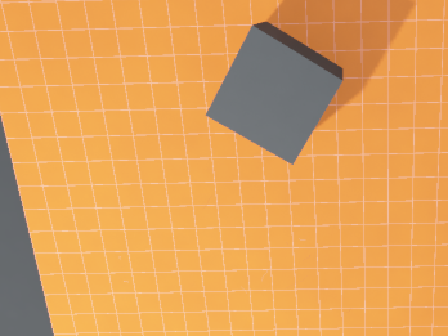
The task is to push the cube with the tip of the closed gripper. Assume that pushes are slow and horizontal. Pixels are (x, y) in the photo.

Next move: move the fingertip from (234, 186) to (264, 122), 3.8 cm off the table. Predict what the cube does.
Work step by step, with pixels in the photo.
In the photo, it goes mostly up.
The center of mass is at (279, 90). Projected to the push's height, it's at (276, 93).
The push's line passes through the center of mass.
Pushing up, through the center of mass, slides it with almost no turn.
Answer: It slides along with almost no turn.
